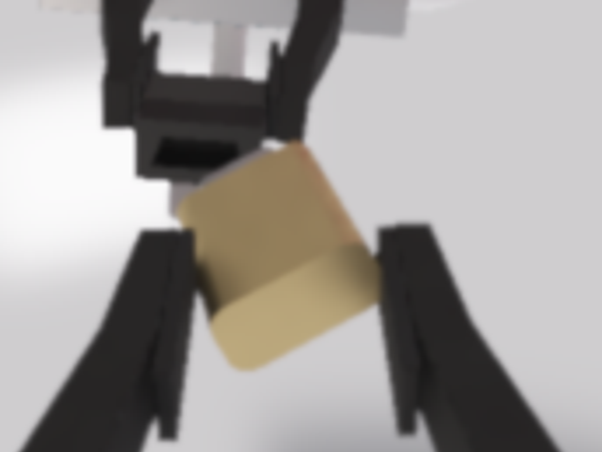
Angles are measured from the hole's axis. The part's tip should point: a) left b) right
b

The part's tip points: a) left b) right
a

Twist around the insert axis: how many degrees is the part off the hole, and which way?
28°, counterclockwise

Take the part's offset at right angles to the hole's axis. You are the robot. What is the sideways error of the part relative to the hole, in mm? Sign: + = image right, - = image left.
+8.2 mm

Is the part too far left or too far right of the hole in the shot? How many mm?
Right, 8.2 mm

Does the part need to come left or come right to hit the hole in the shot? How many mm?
Left, 8.2 mm

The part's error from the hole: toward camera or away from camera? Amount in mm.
Toward camera, 4.3 mm.

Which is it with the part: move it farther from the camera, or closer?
Move it farther from the camera, 4.3 mm.

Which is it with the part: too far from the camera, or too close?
Too close to the camera, 4.3 mm.
